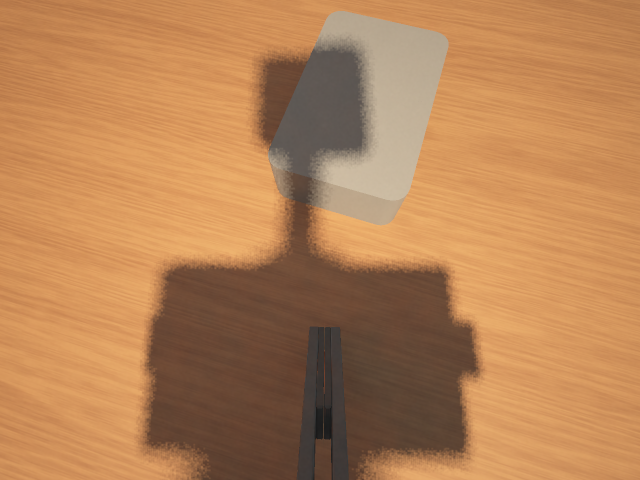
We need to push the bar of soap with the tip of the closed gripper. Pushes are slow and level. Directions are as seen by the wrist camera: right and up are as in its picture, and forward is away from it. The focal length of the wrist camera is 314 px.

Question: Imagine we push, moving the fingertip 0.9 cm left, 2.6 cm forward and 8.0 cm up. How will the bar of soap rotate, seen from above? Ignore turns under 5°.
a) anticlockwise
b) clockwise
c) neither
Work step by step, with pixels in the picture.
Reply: The push goes from (324, 340) to (305, 151).
In the picture, it goes mostly up.
The center of mass is at (360, 115). Projected to the push's height, it's at (359, 125).
The push's line passes left of the center of mass.
Pushing up, left of the center of mass, turns it clockwise.
Answer: b

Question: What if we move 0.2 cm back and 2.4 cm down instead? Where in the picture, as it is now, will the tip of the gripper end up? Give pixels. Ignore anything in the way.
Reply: (324, 405)
